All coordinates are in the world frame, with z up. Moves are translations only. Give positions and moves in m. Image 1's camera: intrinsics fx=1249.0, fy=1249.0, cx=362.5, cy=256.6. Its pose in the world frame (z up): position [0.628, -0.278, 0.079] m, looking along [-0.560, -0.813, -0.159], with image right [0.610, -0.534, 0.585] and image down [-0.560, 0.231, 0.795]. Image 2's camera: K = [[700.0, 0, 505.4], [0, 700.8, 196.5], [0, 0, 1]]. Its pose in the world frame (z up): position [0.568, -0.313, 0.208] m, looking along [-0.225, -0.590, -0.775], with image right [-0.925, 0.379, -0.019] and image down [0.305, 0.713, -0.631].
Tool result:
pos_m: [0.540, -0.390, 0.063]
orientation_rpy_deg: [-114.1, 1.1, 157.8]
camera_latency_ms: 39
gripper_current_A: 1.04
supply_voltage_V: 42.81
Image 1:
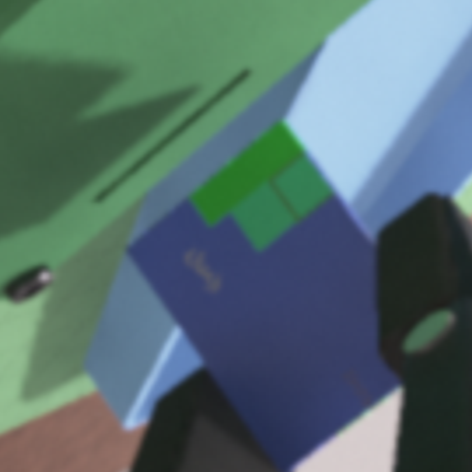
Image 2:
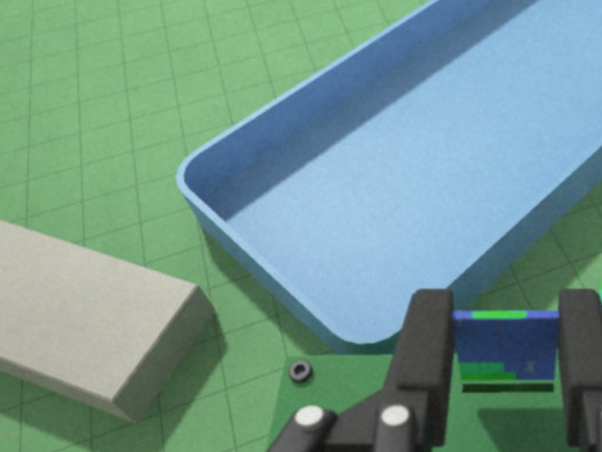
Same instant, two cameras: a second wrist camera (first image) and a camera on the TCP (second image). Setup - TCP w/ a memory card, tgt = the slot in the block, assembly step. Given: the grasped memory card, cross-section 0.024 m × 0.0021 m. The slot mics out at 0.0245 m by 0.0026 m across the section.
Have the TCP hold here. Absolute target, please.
[0.540, -0.390, 0.063]
